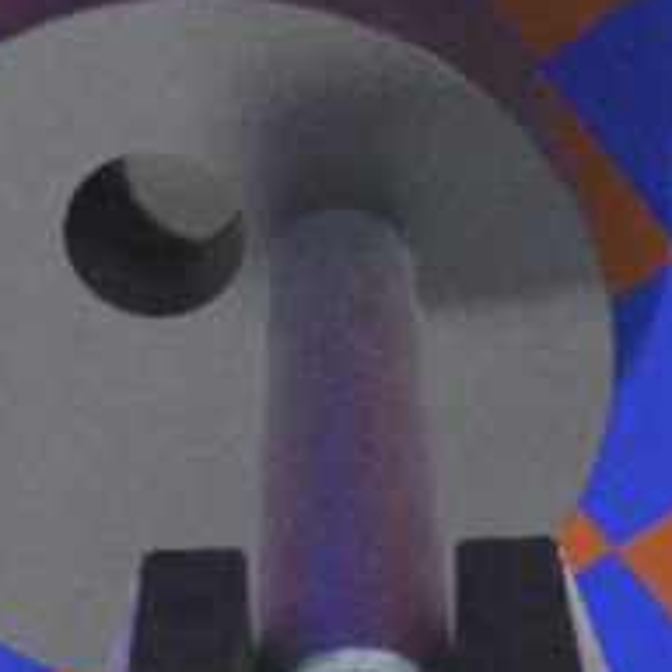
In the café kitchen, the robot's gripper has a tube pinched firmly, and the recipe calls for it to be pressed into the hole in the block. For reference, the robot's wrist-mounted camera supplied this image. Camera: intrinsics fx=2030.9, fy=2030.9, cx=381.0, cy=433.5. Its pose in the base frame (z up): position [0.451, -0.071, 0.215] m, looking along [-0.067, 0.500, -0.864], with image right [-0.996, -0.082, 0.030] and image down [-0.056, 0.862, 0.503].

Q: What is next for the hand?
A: Shift the tube 21.7 mm left. Then push it straight in.
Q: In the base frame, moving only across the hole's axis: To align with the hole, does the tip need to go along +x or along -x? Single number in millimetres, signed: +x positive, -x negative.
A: 21.7
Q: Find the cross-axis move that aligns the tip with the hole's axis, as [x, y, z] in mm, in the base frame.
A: [21.7, -0.4, 0.0]
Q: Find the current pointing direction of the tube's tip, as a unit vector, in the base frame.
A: [0.00, 0.00, -1.00]
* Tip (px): (340, 275)
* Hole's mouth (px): (154, 236)
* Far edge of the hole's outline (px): (151, 317)
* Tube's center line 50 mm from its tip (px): (349, 509)
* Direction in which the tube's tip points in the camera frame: [-0.03, -0.50, 0.86]
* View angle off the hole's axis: 25°
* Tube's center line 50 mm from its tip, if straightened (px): (347, 509)
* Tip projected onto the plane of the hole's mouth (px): (339, 251)
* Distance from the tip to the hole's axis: 21.7 mm
